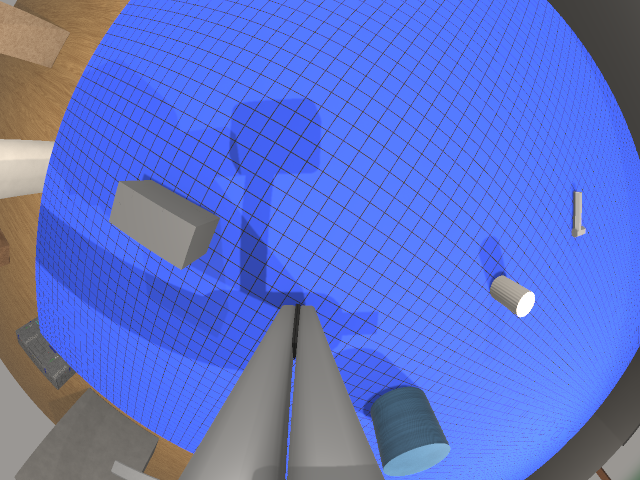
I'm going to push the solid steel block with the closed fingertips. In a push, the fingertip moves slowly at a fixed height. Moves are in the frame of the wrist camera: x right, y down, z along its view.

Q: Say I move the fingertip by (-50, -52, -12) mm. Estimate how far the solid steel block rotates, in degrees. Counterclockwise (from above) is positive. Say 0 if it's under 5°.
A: 9

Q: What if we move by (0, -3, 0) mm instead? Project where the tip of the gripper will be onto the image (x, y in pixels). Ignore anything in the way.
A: (297, 308)

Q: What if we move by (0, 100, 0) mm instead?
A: (302, 436)

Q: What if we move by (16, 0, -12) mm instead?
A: (326, 318)

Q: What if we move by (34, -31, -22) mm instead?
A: (363, 262)

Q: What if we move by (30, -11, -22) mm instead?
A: (355, 302)
